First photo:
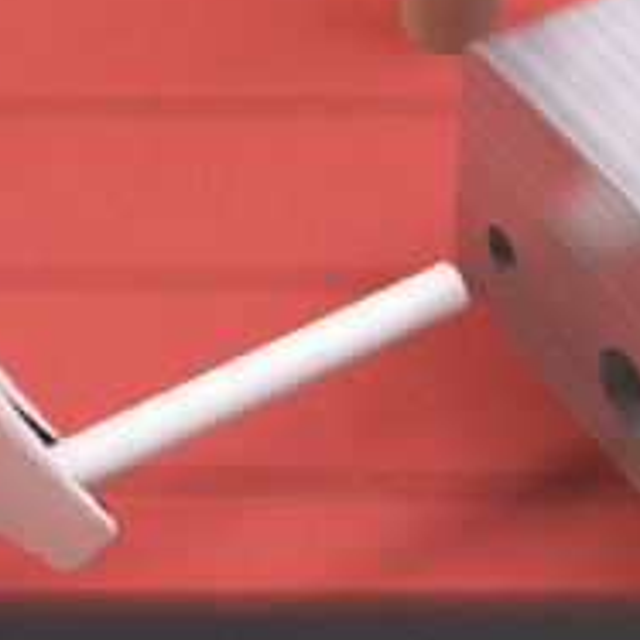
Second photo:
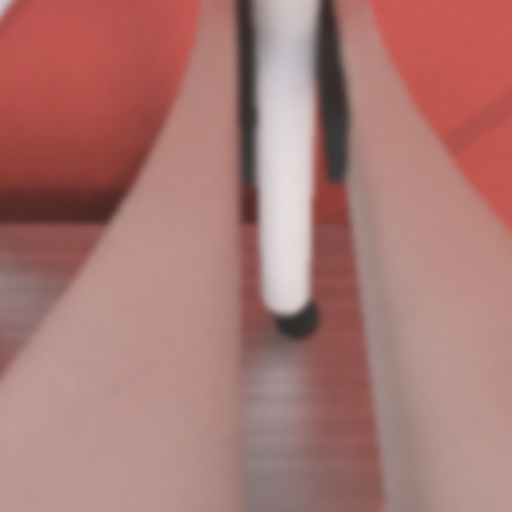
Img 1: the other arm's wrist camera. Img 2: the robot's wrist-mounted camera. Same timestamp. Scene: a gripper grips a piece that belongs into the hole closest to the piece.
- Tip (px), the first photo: [453, 285]
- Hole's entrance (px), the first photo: [501, 250]
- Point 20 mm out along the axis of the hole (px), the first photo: [344, 319]
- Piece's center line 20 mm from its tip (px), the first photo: [295, 360]
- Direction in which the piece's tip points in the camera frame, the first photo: [0.88, -0.38, 0.29]
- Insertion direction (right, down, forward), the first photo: [0.89, -0.36, 0.27]
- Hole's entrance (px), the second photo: [297, 317]
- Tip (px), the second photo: [285, 290]
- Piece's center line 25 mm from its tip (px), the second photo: [285, 187]
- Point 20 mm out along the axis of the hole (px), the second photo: [304, 242]
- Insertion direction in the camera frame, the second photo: [0.00, 0.65, 0.76]
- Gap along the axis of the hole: 7.3 mm
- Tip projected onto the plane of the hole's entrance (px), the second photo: [283, 316]
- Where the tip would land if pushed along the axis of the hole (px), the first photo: [510, 260]

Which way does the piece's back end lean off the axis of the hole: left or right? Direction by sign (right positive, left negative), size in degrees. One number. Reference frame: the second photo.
-2

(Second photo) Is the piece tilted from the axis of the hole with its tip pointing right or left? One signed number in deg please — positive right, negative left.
2

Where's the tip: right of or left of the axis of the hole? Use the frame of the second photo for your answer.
Left

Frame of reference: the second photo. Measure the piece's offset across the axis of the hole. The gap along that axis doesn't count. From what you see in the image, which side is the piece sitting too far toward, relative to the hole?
The left
